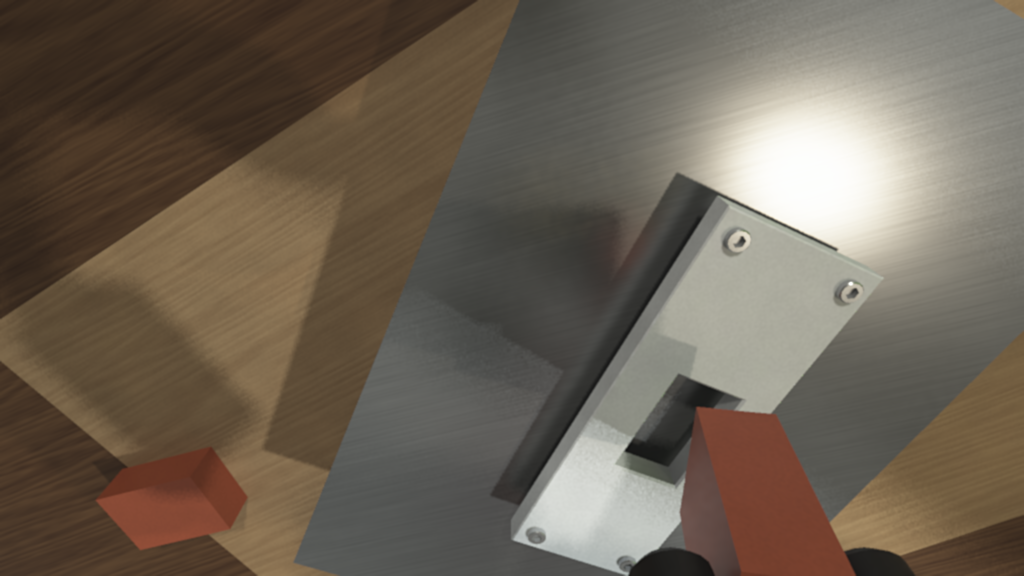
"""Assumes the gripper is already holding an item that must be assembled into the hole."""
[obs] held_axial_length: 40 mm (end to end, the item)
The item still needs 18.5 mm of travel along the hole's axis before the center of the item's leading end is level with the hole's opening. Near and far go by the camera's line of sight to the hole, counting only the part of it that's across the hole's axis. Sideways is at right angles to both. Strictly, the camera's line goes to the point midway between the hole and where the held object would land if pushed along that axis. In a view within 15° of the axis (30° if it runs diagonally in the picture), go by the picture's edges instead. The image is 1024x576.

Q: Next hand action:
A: Tilt the item's tail end 6° to the right and 8° further from the camera, pivoting on its leading end. Turn it 24° clockwise, as seen from its tail end. Move the item 7.3 mm to the left and 5.0 mm further from the camera. Then push it straight in.
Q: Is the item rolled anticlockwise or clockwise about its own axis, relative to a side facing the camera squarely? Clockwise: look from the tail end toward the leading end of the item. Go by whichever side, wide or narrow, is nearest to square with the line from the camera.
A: Clockwise
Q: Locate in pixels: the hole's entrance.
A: (676, 434)
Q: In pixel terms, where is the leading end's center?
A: (725, 466)
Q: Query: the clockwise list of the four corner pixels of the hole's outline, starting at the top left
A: (678, 375), (743, 401), (675, 487), (614, 466)
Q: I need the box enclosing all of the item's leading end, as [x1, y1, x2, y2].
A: [679, 406, 776, 520]
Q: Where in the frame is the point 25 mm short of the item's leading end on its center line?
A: (754, 562)
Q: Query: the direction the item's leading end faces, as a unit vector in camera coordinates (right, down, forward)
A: [0.15, -0.38, 0.91]
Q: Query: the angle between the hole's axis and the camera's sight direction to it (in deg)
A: 44°
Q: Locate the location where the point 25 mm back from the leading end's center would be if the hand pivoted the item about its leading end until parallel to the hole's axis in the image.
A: (774, 571)
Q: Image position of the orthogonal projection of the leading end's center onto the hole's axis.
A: (699, 491)
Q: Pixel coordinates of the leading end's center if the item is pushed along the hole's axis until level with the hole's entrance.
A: (698, 410)
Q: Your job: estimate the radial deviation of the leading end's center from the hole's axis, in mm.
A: 8.8 mm
